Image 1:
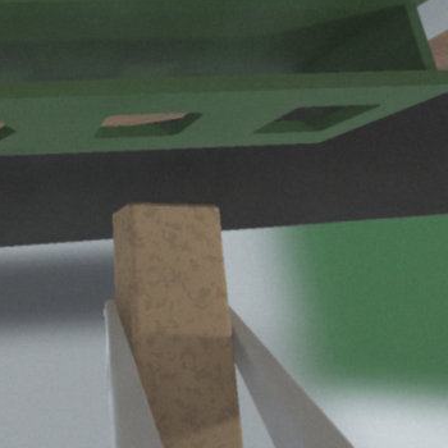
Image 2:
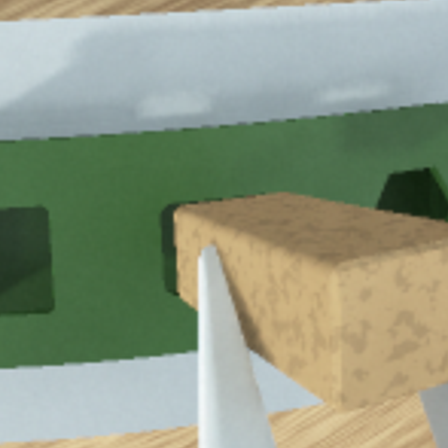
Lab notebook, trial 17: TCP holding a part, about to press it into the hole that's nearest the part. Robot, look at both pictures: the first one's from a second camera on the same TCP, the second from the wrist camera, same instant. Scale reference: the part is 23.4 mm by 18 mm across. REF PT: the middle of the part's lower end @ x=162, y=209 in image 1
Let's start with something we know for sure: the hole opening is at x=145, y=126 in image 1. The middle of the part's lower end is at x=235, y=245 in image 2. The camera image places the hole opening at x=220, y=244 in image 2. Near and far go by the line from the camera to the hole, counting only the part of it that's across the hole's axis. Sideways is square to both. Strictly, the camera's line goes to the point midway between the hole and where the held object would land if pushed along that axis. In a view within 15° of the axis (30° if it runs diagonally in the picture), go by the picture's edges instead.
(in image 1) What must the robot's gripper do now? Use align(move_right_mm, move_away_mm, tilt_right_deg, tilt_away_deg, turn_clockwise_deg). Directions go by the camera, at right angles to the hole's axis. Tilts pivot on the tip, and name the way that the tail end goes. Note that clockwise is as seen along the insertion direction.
align(-1.5, -4.1, 4, 3, 1)
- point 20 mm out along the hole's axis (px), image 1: x=154, y=199
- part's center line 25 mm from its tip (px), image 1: x=168, y=308
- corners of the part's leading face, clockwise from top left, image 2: x=176, y=209, x=286, y=194, x=291, y=278, x=182, y=296
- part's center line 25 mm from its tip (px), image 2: x=293, y=269
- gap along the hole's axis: 22.3 mm
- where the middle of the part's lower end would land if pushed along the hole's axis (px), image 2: x=206, y=231
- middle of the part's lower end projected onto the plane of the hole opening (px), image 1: x=151, y=129

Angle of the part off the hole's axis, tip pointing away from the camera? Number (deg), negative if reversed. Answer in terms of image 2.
-5
